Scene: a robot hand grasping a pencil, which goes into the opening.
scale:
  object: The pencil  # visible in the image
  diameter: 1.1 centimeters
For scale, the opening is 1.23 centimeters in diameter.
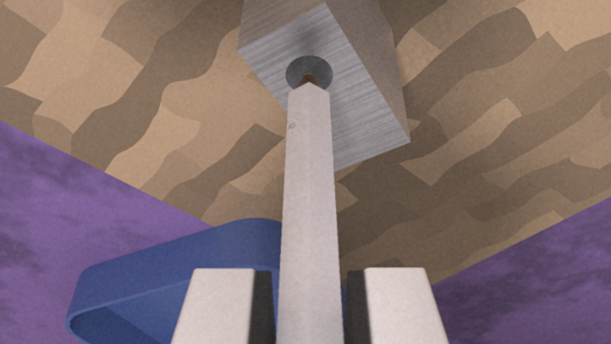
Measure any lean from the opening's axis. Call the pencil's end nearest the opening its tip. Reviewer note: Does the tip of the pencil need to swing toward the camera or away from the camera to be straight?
The tip needs to swing 8° toward the camera.

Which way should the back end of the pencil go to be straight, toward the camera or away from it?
Away from the camera, by 8°.

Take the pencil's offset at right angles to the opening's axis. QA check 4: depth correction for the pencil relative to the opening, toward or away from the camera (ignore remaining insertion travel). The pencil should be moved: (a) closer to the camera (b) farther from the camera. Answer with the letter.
b

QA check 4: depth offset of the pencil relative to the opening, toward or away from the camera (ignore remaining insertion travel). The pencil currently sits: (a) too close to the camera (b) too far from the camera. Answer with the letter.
a

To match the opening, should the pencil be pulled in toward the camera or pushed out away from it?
Pushed out
